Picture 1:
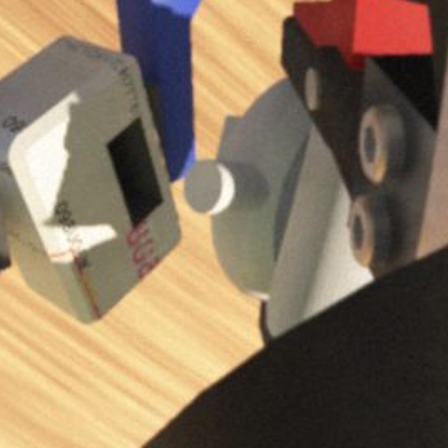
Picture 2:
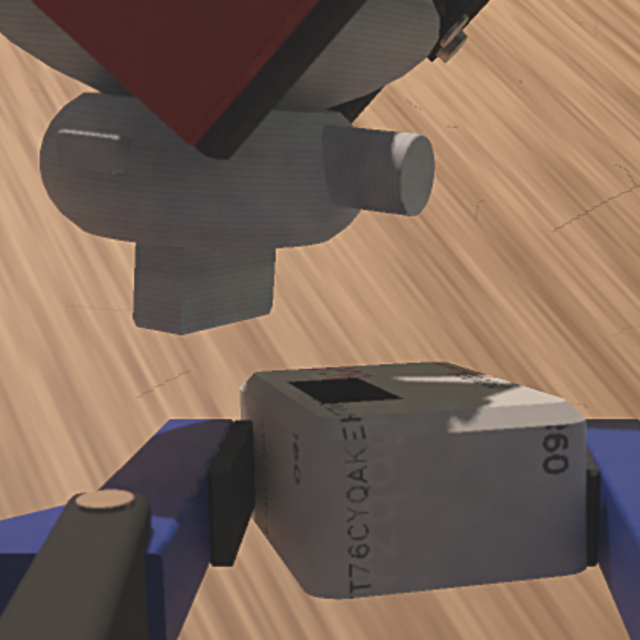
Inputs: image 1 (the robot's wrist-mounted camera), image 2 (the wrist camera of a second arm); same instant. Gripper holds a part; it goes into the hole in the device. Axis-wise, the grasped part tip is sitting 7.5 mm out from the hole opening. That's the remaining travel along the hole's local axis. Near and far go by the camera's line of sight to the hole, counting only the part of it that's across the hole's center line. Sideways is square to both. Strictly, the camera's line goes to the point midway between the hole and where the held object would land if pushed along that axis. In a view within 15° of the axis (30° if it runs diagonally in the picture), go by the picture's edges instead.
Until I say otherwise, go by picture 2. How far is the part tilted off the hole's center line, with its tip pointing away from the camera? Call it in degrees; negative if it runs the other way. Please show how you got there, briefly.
If it were straight, the part would be seen about 86° from end-on
It's seen about 79° from end-on
Its tail end leans 86 - 79 = 7° towards the camera, so its tip points away from the camera
=> 7
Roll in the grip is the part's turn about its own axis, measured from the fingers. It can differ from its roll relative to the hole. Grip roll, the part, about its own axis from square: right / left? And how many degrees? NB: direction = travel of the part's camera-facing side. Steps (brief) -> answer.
Across its tip, its midline runs from (184, 316) to (227, 324)
Square in the fingers, that would run from (180, 317) to (231, 322)
So it's rolled about 22° left
=> 22° left
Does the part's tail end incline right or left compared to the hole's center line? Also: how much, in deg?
6° right
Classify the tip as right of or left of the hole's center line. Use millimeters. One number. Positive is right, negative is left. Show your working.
Tip at (205, 320), hole at (341, 389)
Gap along the axis ≈ 7.5 mm
Pushed straight in, it lands at (209, 392)
Its miss has a component of 132.5 px left
Scale that way ≈ 9.71 px/mm
Offset = 132.5 / 9.71 = 13.6 mm
=> -13.6
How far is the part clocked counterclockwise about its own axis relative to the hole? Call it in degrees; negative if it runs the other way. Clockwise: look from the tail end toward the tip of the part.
-40
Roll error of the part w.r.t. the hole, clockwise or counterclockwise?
Clockwise
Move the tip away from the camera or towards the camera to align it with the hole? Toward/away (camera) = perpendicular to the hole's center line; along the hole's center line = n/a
Towards
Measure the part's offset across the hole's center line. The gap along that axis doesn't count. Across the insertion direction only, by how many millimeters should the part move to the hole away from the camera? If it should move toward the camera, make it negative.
-2.7 mm
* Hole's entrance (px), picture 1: (136, 174)
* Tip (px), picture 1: (224, 163)
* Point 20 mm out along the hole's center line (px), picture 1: (232, 218)
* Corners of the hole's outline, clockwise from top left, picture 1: (105, 144), (139, 115), (164, 201), (133, 230)
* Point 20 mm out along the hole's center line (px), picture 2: (335, 193)
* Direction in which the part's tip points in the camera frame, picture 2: [-0.09, 0.97, 0.24]
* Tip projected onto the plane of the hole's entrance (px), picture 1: (191, 150)
